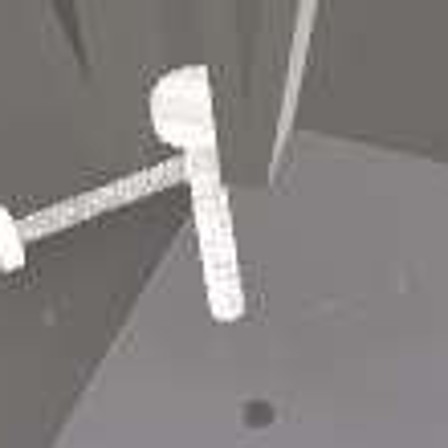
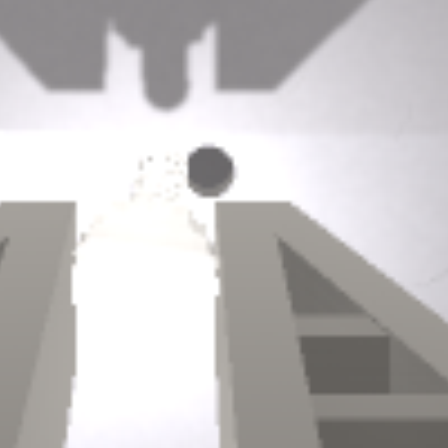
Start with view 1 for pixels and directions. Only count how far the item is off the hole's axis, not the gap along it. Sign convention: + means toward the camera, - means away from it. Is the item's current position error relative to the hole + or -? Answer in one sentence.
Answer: The error is -.
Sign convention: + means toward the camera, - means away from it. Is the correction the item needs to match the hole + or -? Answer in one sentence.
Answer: The correction is +.
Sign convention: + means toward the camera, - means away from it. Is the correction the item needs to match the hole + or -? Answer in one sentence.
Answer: The correction is +.
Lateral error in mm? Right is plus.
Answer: -1.8 mm
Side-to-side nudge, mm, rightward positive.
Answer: 1.8 mm
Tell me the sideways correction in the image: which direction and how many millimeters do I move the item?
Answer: Right, 1.8 mm
